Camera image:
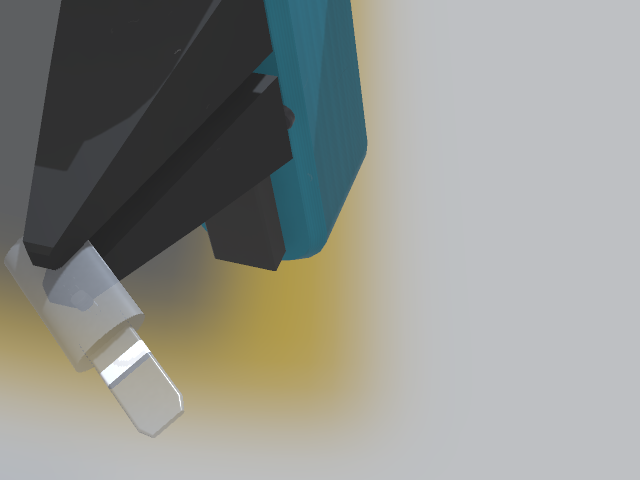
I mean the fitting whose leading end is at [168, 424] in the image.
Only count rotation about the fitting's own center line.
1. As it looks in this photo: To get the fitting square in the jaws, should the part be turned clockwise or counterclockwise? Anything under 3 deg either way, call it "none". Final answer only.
Clockwise
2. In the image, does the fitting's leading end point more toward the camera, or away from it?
Toward
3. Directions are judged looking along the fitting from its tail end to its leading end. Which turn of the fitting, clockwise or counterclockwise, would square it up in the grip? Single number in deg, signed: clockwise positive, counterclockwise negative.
-17
